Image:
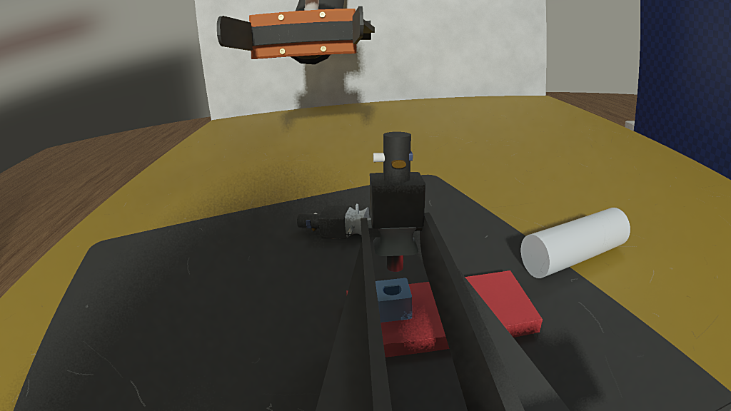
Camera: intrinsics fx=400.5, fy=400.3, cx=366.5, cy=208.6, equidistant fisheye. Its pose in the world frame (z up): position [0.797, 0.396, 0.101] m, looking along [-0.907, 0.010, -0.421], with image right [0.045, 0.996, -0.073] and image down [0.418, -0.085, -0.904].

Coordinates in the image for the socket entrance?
(392, 289)
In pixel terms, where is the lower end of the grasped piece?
(395, 267)
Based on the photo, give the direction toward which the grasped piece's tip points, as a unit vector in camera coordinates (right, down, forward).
[0.01, 0.92, 0.40]
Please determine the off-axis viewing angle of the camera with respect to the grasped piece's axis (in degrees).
58
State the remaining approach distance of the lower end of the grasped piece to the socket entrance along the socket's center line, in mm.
9 mm
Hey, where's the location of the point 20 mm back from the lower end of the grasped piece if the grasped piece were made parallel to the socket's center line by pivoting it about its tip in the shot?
(392, 215)
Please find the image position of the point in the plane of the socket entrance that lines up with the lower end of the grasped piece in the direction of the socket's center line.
(395, 288)
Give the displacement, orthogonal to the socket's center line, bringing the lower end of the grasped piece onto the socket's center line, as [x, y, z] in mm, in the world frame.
[0.2, -1.2, 0.0]
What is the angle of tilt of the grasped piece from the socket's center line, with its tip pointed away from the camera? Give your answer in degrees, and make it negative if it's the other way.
-1
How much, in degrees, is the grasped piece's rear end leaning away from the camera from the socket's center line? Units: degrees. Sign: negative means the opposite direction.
+1
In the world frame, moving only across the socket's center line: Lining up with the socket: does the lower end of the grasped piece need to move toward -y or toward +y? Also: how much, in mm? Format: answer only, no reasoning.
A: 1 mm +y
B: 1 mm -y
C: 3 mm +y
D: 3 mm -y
B
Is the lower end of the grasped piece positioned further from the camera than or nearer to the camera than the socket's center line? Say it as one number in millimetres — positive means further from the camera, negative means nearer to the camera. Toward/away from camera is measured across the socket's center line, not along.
0
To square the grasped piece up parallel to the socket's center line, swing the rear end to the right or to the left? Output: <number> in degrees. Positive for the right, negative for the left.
-3
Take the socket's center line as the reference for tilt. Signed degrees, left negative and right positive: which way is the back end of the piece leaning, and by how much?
+3°
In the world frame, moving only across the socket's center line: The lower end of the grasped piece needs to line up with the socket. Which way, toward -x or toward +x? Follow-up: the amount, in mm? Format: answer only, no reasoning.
0 mm
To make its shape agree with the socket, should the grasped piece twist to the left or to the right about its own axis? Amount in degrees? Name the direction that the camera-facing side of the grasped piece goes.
1 deg right
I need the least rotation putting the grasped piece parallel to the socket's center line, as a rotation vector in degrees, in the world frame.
[3, 1, 0]
